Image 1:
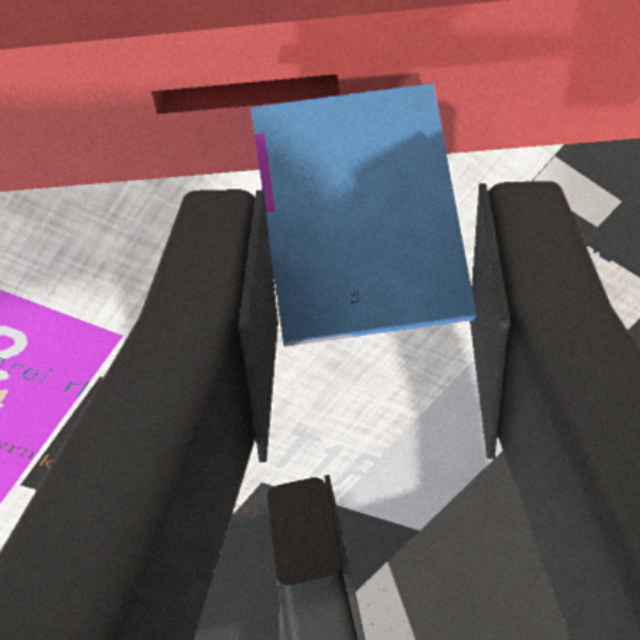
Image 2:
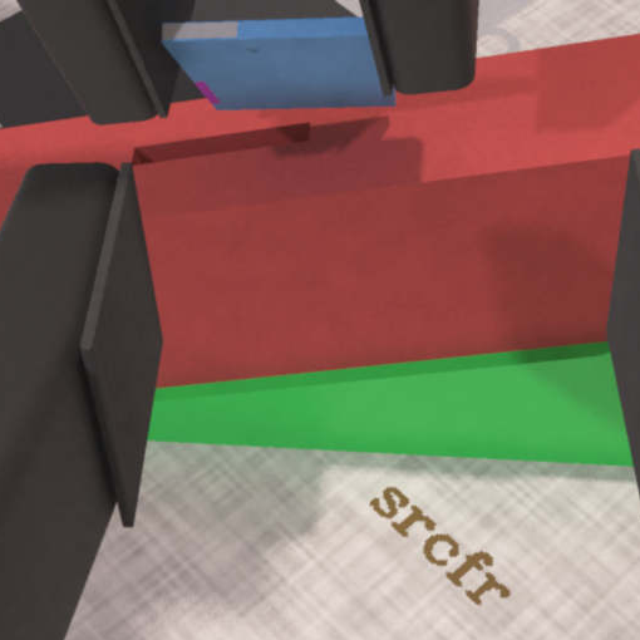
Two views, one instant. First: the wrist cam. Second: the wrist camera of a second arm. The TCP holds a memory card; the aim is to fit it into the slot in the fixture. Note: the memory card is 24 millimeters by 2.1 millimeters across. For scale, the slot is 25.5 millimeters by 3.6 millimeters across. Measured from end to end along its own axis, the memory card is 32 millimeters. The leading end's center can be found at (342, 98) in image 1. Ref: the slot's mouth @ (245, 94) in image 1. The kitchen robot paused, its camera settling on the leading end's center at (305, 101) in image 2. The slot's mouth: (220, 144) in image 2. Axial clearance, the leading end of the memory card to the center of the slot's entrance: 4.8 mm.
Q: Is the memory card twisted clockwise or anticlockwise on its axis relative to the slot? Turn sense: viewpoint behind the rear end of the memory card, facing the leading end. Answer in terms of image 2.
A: clockwise
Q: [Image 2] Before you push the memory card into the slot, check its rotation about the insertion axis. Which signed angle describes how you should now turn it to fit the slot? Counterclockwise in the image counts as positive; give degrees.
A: +4°
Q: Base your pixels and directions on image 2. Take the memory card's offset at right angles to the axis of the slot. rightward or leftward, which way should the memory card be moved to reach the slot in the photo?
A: leftward
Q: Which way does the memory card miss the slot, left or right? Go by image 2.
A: right
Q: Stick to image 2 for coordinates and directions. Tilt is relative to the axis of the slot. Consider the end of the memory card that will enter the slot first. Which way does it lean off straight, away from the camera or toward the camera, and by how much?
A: Away from the camera, 33°
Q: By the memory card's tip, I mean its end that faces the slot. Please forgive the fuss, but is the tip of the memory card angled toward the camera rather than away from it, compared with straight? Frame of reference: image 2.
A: No
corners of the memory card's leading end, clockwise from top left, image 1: (250, 106), (433, 82), (431, 90), (251, 114)
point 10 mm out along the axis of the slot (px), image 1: (239, 133)
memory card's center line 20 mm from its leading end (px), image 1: (365, 240)
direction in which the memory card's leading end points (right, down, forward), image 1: [-0.14, -0.96, 0.24]
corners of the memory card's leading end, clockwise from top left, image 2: (217, 95), (395, 91), (395, 106), (217, 111)
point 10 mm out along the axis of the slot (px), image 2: (198, 90)
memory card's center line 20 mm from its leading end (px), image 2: (284, 59)
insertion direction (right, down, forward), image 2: [0.22, 0.57, 0.79]
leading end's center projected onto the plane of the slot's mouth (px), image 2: (314, 126)
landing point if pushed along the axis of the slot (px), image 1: (342, 80)
